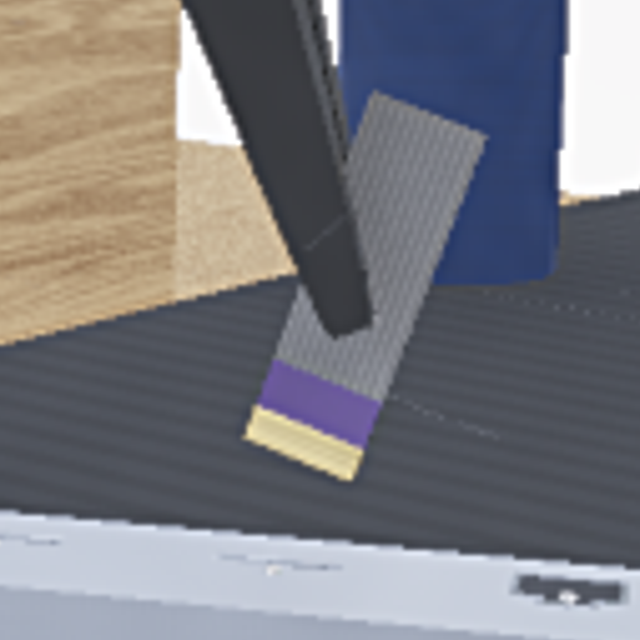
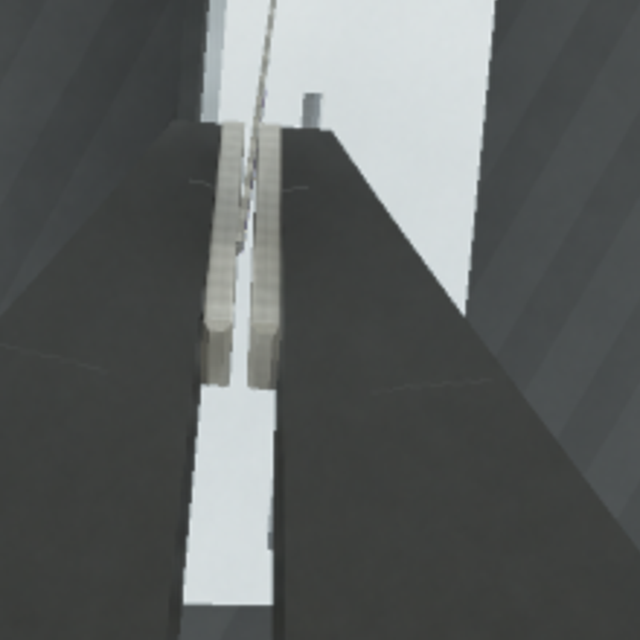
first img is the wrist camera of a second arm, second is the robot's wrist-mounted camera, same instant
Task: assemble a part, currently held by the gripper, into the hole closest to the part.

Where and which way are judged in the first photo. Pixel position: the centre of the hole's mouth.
(279, 561)

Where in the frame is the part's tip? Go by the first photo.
(298, 459)

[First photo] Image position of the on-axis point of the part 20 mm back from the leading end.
(359, 299)

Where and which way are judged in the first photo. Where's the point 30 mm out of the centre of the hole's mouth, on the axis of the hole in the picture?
(293, 310)

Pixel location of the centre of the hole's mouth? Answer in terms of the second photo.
(307, 166)

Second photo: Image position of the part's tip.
(250, 179)

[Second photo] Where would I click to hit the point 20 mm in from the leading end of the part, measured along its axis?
(253, 156)

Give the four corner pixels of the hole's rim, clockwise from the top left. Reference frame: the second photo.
(304, 92), (321, 93), (309, 238), (292, 237)

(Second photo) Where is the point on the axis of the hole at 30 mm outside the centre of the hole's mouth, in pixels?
(382, 243)

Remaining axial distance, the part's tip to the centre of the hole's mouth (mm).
10.8 mm

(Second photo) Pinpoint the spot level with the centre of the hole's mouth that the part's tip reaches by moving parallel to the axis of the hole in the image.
(236, 158)

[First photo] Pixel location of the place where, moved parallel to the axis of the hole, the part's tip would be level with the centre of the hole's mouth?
(293, 544)

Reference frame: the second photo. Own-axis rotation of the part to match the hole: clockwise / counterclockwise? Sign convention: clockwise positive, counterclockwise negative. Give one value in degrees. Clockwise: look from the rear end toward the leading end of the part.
-5

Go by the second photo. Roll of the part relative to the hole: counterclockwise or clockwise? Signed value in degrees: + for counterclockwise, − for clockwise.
-5

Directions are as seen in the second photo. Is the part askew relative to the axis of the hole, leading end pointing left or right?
Right

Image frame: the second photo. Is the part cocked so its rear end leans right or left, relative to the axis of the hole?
Left

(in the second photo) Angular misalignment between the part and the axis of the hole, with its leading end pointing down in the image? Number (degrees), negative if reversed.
+17

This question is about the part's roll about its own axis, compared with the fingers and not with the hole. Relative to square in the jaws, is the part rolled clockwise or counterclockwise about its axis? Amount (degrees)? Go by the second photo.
5° clockwise

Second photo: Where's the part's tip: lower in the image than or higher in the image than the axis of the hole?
Higher

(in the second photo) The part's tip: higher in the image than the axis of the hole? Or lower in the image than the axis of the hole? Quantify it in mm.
1.0 mm higher

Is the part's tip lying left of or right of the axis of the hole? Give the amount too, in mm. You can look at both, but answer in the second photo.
7.6 mm left

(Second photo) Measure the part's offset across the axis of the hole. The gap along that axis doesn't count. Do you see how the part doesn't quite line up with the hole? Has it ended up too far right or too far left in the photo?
It's ended up too far left.

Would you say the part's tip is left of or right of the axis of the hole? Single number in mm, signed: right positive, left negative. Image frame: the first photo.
+1.6

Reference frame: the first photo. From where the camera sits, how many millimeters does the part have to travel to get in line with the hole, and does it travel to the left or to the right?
1.6 mm, to the left
